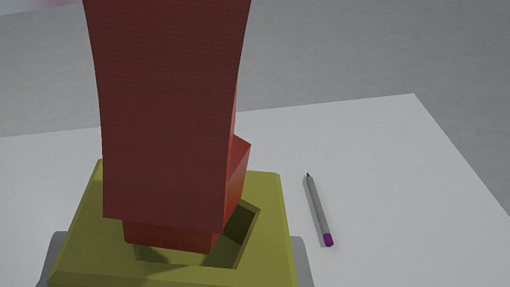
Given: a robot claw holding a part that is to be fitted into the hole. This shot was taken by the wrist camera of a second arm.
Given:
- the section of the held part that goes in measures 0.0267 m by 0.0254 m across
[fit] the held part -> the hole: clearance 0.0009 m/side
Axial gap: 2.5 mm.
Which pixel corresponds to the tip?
(176, 208)
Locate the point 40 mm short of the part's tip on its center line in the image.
(182, 17)
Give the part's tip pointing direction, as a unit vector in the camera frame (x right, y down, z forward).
[-0.04, 0.69, 0.72]
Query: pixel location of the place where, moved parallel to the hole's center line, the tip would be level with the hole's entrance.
(175, 217)
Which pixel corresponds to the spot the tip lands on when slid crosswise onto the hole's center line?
(191, 210)
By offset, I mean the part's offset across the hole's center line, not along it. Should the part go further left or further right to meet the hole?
right
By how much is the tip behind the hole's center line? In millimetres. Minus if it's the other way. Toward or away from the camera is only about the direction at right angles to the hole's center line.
+0.2
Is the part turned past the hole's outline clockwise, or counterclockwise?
clockwise
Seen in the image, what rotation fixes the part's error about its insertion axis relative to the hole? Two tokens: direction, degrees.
anticlockwise 4
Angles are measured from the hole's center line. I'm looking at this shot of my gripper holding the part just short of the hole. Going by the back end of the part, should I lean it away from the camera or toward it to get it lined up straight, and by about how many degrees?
Away from the camera, 6°
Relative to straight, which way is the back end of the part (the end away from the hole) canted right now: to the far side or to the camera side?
Camera side
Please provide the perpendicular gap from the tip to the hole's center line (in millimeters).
3.2 mm
